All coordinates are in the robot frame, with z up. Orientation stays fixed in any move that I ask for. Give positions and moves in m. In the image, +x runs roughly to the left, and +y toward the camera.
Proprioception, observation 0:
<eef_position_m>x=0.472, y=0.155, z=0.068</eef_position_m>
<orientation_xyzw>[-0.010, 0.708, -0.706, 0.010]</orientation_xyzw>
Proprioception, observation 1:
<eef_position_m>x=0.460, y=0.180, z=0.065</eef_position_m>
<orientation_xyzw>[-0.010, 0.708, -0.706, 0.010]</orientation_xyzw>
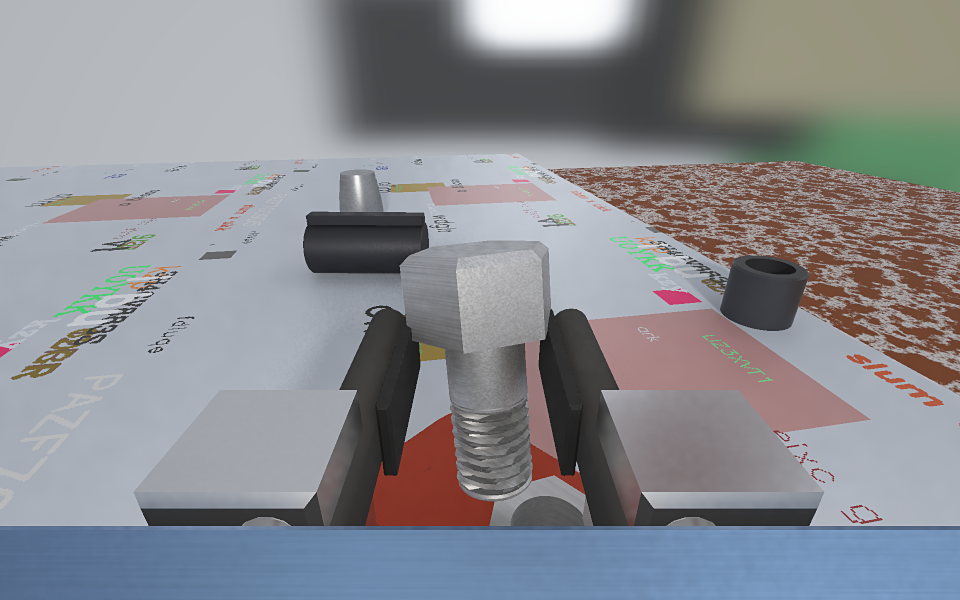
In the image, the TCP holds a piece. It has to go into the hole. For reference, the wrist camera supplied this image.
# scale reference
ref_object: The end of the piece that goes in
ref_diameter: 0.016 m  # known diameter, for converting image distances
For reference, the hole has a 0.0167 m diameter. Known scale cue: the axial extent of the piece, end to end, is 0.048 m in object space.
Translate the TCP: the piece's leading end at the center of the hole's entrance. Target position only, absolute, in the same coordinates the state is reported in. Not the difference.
x=0.448, y=0.184, z=0.055
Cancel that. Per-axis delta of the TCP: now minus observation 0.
x=-0.012, y=0.025, z=-0.003
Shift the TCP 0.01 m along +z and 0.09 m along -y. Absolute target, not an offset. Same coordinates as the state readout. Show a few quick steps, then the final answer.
Now at x=0.460, y=0.180, z=0.065
Move by x=0.000, y=-0.090, z=0.010
x: 0.460 + 0.000 = 0.460
y: 0.180 - 0.090 = 0.090
z: 0.065 + 0.010 = 0.075
=> x=0.460, y=0.090, z=0.075
